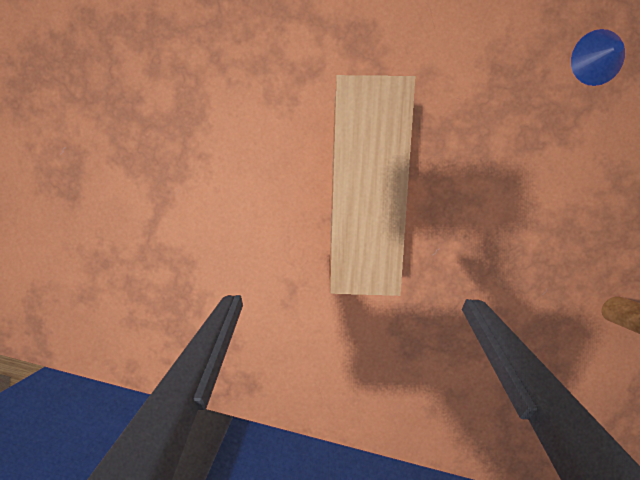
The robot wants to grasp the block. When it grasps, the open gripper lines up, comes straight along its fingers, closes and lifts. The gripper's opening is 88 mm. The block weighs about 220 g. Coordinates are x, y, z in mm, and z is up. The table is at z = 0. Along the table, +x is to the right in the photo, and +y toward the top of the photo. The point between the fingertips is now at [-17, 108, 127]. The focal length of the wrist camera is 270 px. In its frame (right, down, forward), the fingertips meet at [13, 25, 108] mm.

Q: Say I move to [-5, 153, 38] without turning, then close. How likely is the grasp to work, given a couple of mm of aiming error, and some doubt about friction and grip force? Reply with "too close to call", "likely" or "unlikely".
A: likely

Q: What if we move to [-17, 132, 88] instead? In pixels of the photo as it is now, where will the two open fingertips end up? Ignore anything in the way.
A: [263, 228] and [429, 230]

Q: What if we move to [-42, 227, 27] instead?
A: [244, 87] and [368, 86]

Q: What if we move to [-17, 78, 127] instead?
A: [245, 366] and [457, 372]

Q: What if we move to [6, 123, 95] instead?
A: [304, 249] and [478, 251]
